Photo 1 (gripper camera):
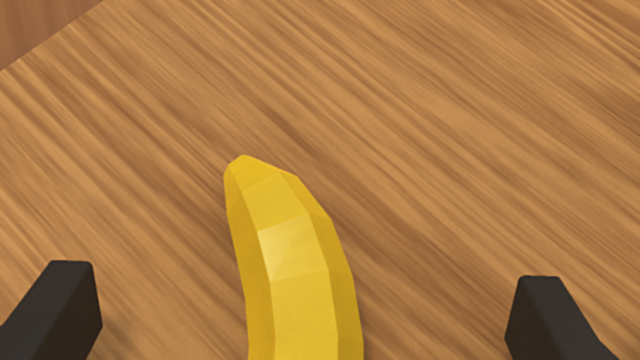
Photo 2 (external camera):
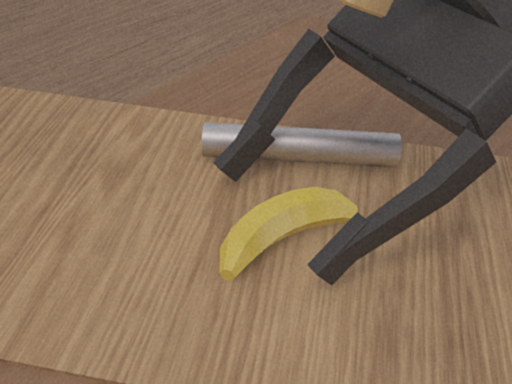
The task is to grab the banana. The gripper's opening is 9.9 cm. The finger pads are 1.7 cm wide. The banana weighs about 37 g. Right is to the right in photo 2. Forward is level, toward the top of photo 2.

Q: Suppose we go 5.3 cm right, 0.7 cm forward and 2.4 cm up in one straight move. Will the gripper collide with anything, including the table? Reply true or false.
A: false
